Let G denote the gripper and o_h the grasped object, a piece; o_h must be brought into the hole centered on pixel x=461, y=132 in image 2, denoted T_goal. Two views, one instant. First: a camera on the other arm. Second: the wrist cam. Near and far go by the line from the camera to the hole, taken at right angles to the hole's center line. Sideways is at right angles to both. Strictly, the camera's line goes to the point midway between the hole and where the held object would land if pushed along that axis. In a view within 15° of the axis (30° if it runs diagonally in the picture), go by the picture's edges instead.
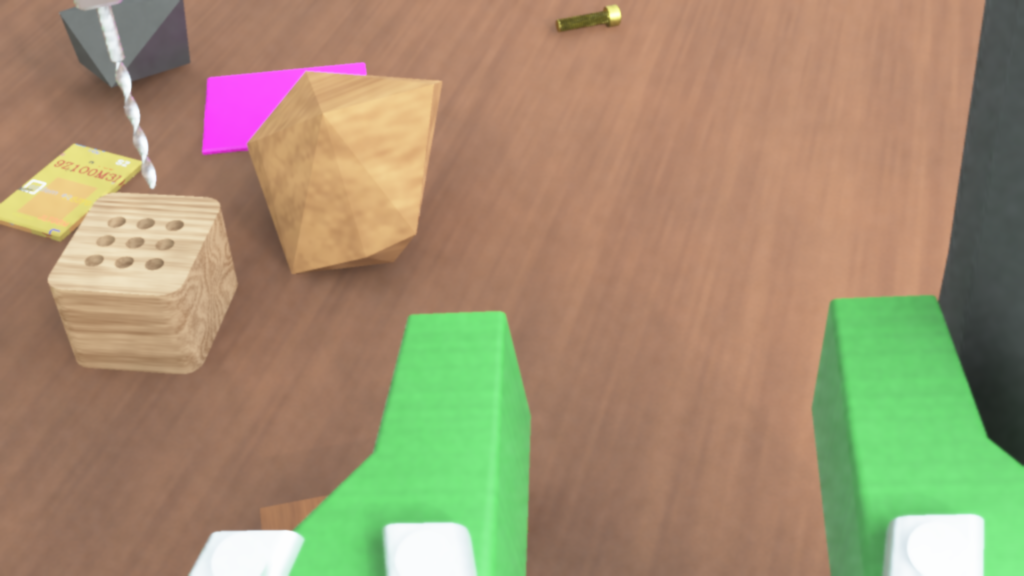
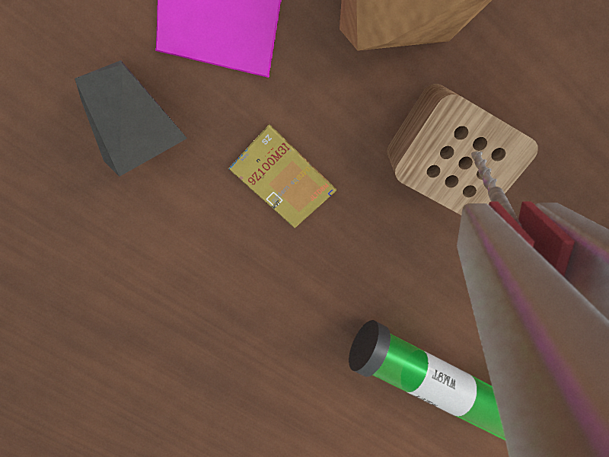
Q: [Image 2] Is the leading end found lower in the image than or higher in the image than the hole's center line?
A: Lower

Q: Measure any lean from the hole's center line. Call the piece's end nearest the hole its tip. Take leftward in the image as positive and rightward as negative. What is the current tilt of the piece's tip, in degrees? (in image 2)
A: -9°

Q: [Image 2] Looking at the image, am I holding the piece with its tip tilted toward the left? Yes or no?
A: No

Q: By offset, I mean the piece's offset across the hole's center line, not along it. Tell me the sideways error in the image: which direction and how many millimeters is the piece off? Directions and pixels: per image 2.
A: Right, 1 mm

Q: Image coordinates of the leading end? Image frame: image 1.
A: [152, 185]

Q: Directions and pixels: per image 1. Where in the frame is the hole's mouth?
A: [174, 225]

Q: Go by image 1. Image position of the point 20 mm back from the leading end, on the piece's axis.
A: [132, 113]

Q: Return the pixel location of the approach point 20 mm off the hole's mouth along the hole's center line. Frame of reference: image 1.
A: [158, 163]

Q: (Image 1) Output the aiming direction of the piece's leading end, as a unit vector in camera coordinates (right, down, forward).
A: [0.08, 0.84, 0.53]

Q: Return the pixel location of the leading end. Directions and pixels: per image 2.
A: [476, 153]

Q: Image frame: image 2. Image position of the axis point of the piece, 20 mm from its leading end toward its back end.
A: [486, 174]

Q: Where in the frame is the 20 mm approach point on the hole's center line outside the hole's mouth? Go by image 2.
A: [479, 148]

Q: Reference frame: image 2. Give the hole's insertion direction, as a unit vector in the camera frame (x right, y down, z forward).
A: [0.08, -0.45, 0.89]

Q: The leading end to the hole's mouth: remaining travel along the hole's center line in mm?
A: 15 mm

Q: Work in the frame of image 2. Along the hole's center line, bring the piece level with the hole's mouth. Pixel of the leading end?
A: [463, 141]

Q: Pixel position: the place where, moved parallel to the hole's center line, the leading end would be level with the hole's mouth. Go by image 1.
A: [164, 231]
